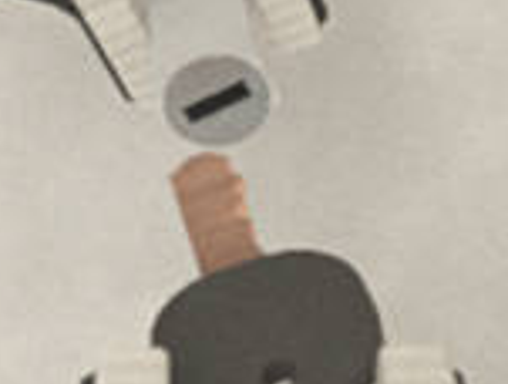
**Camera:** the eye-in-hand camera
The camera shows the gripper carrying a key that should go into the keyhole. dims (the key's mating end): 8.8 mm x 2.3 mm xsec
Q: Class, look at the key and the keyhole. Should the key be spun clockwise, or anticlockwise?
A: anticlockwise
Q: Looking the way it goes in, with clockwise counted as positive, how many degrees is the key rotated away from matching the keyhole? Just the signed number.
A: +13
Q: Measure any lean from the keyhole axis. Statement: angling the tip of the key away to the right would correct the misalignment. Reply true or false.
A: true
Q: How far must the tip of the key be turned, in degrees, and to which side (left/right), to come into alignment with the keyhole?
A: 8 degrees, right
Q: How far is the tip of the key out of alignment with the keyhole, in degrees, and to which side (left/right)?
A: 8 degrees, left
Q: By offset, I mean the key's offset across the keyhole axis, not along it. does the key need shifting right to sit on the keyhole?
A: yes
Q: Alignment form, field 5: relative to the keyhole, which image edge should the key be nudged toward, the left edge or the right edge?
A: Right edge
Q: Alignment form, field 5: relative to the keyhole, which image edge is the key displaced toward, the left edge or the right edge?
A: Left edge
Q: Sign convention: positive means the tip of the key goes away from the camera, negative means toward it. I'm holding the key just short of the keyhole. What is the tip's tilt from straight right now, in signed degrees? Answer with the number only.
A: 4
